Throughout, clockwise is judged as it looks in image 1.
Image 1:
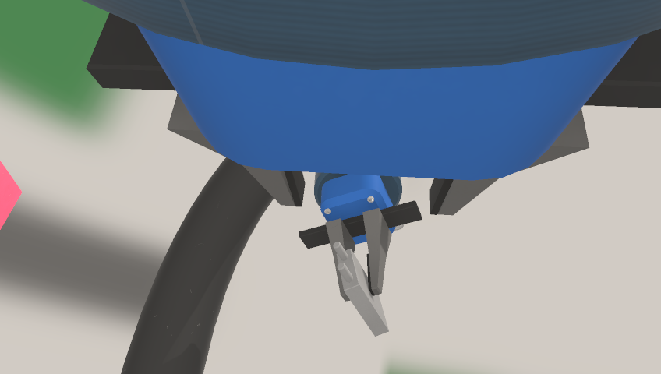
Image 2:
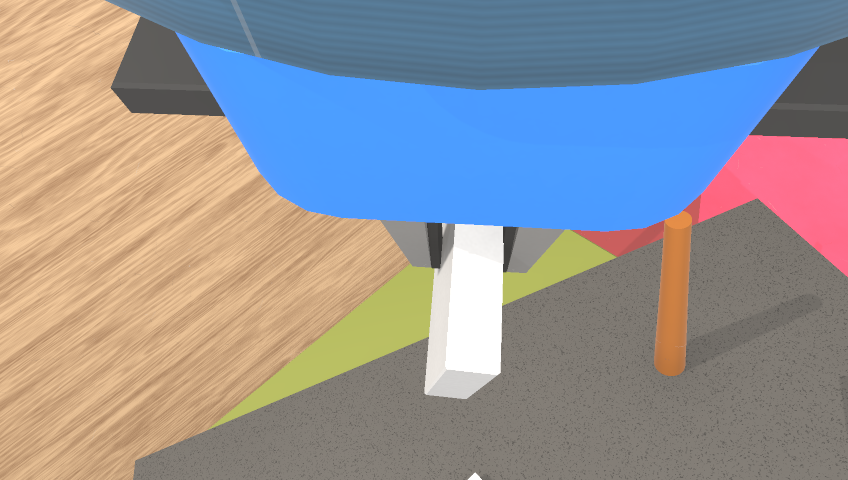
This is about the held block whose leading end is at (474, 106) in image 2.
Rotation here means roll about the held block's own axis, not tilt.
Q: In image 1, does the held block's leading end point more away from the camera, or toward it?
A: toward
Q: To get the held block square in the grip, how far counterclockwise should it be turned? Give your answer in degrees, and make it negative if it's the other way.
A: -10
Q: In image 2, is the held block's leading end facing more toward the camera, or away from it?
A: away
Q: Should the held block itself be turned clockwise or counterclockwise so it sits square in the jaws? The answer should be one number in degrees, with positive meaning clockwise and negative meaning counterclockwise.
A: 10
